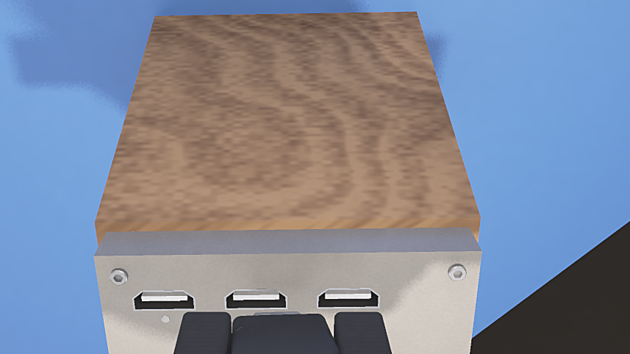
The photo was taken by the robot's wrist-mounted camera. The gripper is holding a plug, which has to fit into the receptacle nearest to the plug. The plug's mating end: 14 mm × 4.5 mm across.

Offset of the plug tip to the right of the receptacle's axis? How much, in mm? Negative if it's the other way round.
+5.3
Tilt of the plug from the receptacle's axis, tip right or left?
Left
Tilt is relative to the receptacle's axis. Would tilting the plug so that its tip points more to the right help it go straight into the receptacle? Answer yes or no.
yes
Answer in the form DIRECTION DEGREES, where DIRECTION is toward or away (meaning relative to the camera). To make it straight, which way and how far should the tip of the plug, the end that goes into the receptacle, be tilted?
toward 20
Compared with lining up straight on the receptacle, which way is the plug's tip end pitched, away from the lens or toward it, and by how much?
Away from the lens, 20°
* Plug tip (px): (276, 321)
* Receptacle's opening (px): (255, 299)
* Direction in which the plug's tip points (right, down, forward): [-0.07, -0.05, 1.00]
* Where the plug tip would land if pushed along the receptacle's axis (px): (277, 302)
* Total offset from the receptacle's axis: 5.3 mm
